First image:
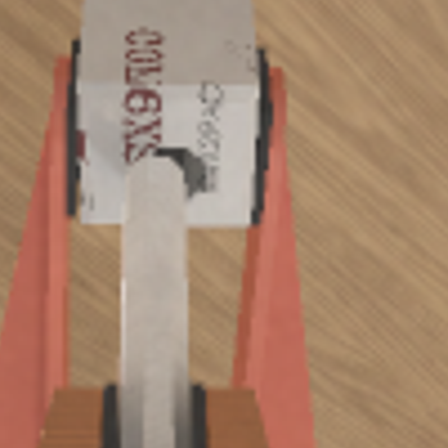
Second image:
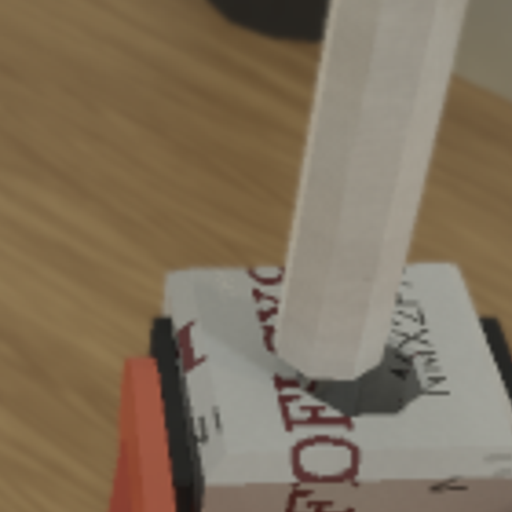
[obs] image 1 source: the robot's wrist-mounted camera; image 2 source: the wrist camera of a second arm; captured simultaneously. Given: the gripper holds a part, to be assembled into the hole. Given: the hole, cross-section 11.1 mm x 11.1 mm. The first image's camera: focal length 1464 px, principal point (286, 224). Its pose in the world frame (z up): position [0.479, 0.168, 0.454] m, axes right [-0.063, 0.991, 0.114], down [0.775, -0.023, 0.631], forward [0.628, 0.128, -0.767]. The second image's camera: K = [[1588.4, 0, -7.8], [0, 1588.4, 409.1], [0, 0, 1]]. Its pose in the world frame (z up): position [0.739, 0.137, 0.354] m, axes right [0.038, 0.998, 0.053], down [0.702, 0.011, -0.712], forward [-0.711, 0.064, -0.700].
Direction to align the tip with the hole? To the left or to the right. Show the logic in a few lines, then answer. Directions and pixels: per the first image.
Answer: Tip at (154, 178), hole at (173, 176)
Gap along the axis ≈ 2.1 mm
Pushed straight in, it lands at (154, 170)
Its miss has a component of 19.0 px to the left
Scale that way ≈ 5.87 px/mm
Offset = 19.0 / 5.87 = 3.2 mm
=> Right
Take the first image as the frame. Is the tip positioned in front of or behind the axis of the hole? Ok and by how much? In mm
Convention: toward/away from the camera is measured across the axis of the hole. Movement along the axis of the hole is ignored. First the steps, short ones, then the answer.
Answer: The first image: tip at (154, 178), hole at (173, 176)
The second image: tip at (326, 346), hole at (360, 370)
Let g be the gap along the axis, d the offset away from the first image's camera, and s the offset to the right in the first image
s ≈ -3.2 mm
In the first image it looks 0.3 mm out along the axis: 0.6 g + 0.8 d + 0.01 s = 0.3
In the second image it looks 1.6 mm out along the axis: 0.75 g - 0.62 d + 0.23 s = 1.6
Solving: g = 2.1 mm, d = -1.2 mm
=> 1.2 mm in front
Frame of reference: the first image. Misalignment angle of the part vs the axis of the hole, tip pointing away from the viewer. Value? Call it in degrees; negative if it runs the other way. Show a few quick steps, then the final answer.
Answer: If it were straight, the part would be seen about 37° from end-on
It's seen about 37° from end-on
Its rear end leans 37 - 37 = 0°
=> 0
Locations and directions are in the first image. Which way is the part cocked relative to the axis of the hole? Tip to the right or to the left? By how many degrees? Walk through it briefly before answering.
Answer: Tip at (154, 178)
50 mm back along its center line: (153, 388)
If it were straight, that would be at (152, 388)
The difference has a component of 1.6 px to the right
At about 7.02 px/mm, that's 1.6 / 7.02 = 0.2 mm
Its rear end leans asin(0.2 / 50) = 0° that way
=> 0°
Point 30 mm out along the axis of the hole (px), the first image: (174, 292)
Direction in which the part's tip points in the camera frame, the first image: [-0.07, -0.63, 0.78]
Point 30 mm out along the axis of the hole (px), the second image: (420, 97)
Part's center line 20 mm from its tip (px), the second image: (363, 170)
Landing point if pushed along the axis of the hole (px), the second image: (323, 362)
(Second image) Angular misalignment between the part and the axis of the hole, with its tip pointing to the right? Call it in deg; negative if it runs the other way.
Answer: 0
